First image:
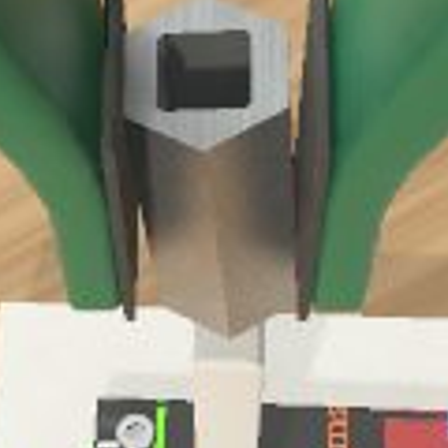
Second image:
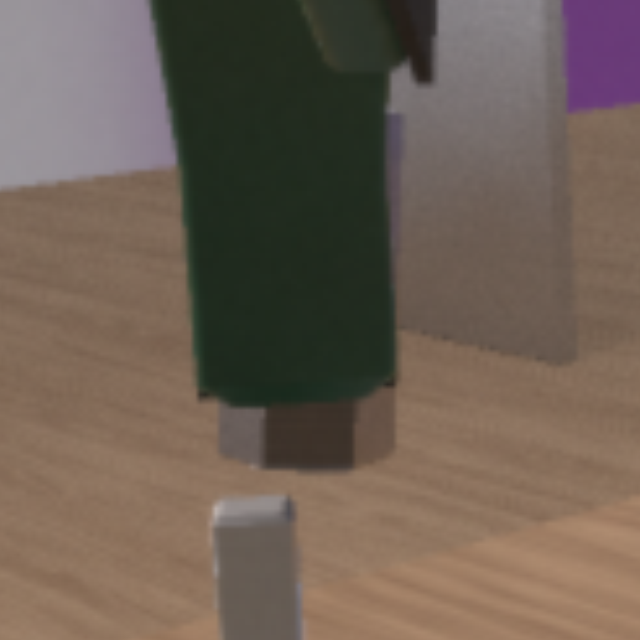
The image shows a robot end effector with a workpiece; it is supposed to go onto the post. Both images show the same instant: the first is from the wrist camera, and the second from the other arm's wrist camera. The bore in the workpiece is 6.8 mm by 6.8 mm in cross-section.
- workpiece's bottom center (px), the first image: (230, 271)
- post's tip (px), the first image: (229, 334)
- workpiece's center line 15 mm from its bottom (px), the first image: (217, 173)
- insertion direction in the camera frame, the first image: [0.00, 0.30, 0.95]
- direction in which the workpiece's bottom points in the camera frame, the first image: [0.08, 0.39, 0.92]
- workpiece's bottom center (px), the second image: (306, 457)
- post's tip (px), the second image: (252, 505)
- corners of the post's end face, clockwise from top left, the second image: (220, 498), (287, 494), (285, 512), (217, 517)
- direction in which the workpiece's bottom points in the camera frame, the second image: [-0.05, 0.99, 0.12]
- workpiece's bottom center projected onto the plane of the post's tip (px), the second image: (309, 501)
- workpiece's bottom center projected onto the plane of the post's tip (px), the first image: (230, 288)
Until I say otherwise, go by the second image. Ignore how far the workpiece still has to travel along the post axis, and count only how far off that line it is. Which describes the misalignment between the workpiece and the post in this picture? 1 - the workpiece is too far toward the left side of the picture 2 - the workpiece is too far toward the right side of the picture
2
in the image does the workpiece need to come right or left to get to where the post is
left
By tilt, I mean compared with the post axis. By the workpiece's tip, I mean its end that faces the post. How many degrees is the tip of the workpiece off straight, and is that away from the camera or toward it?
4.4°, toward the camera
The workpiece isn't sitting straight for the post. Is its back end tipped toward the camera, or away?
Away
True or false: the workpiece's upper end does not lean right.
false
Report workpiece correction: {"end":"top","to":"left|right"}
{"end":"top","to":"left"}
